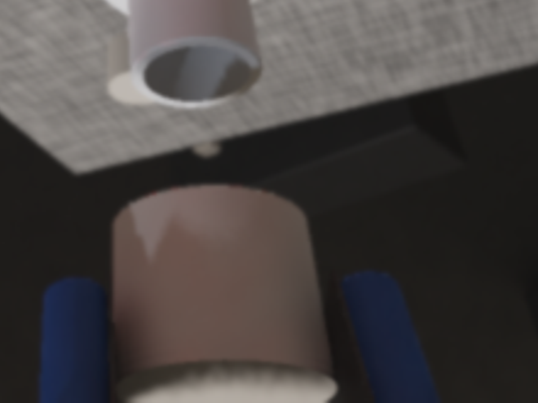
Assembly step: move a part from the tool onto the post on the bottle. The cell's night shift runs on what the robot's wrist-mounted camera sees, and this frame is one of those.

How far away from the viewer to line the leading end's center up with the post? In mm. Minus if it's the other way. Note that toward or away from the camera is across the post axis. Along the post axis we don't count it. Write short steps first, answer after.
Leading end at (208, 226), post at (196, 75)
Gap along the axis ≈ 21.2 mm
Pushed straight on, it lands at (192, 77)
Its miss has a component of 1.9 px away from the viewer
Scale that way ≈ 3.49 px/mm
Offset = 1.9 / 3.49 = 0.5 mm
So: -0.5
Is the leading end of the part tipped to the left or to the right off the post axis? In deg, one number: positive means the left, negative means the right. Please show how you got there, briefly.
Leading end at (208, 226)
10 mm back along its center line: (216, 313)
If it were straight, that would be at (218, 313)
The difference has a component of 1.2 px to the left
At about 8.32 px/mm, that's 1.2 / 8.32 = 0.1 mm
Its tail end leans asin(0.1 / 10) = 1° that way, so its leading end points to the right
So: -1
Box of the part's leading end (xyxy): [113, 185, 305, 261]
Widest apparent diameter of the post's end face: 132 px
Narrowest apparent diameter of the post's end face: 69 px
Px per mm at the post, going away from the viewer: 3.5
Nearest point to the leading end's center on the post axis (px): (213, 224)
